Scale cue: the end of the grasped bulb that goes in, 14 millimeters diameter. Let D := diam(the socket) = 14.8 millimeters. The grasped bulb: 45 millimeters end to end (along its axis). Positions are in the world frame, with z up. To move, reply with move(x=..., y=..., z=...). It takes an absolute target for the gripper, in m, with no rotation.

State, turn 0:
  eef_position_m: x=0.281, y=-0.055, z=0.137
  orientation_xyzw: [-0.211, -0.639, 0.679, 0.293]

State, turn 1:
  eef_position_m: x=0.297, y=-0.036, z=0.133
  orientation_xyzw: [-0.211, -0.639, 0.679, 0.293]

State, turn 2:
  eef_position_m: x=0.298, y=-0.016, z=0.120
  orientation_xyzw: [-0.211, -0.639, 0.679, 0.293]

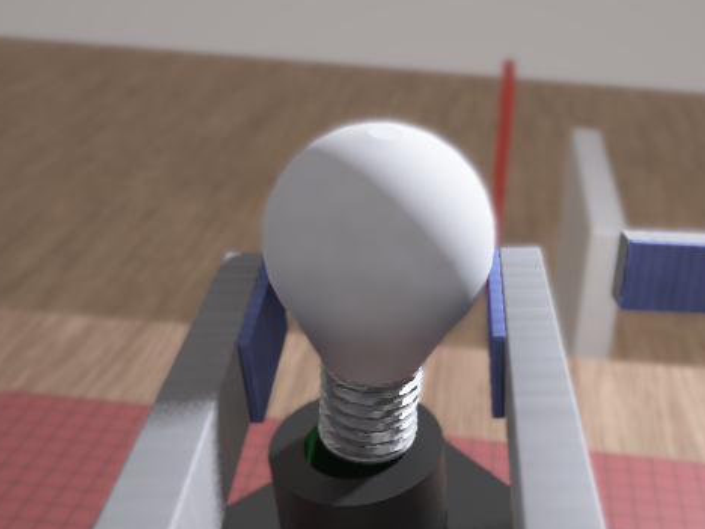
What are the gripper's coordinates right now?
x=0.298, y=-0.016, z=0.120
